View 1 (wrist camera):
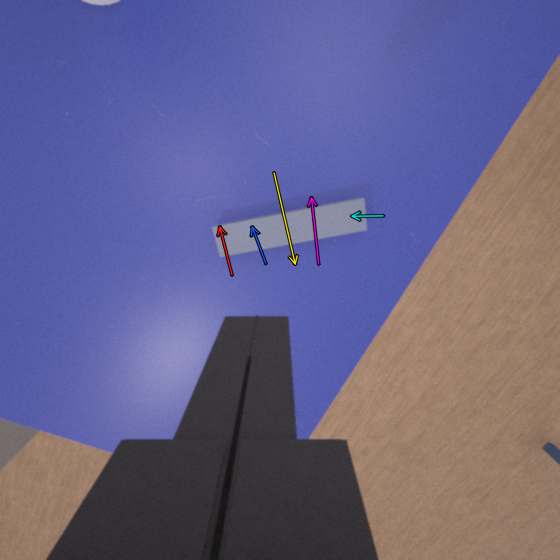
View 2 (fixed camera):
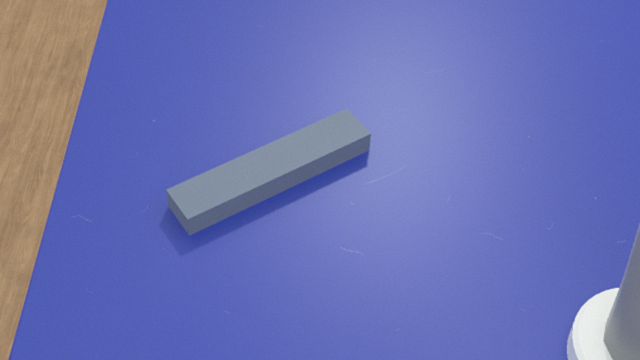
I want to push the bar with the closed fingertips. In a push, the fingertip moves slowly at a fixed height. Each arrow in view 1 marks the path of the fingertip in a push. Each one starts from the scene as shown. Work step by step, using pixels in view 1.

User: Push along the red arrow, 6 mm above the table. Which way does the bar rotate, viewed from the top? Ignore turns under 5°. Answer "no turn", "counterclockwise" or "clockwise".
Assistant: Center of mass: [289, 227]
Path: [232, 275] to [219, 227]
Looking along the push, its line passes 72 mm left of the center of mass.
Pushing on the left turns it clockwise.
Answer: clockwise

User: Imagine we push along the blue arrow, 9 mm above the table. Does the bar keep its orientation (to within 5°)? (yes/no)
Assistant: Center of mass: [289, 227]
Path: [265, 263] to [252, 227]
Looking along the push, its line passes 37 mm left of the center of mass.
Pushing on the left turns it clockwise.
Answer: no
